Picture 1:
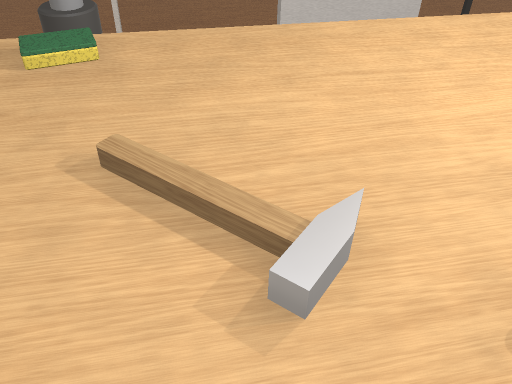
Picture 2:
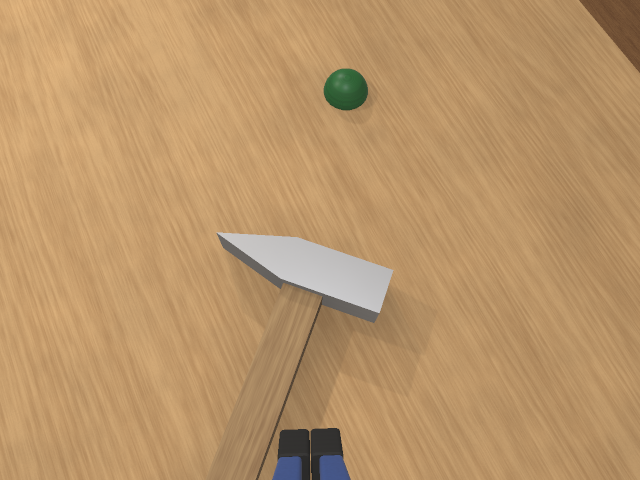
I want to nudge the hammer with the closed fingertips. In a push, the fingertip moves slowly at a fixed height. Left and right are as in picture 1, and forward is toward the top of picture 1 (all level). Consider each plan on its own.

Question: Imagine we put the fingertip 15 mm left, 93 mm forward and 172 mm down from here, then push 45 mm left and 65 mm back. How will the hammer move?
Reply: It slides, and turns counterclockwise by about 25° (seen from above).

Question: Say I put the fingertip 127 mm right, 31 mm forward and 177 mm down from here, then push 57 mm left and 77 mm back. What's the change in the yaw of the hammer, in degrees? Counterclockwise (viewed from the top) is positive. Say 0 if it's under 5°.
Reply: 31

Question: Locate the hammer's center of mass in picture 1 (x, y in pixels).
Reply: (305, 244)

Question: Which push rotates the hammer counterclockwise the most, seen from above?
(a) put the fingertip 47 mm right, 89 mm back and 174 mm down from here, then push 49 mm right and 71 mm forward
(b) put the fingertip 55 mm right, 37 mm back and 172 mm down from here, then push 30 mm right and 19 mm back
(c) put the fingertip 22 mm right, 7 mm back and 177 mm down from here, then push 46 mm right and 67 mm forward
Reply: (b)

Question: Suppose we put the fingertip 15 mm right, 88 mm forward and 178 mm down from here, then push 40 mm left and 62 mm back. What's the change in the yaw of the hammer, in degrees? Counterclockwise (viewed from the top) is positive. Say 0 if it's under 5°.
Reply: 21

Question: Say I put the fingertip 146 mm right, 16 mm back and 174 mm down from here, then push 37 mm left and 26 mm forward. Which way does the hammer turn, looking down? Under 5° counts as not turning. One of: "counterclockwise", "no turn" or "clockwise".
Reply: counterclockwise
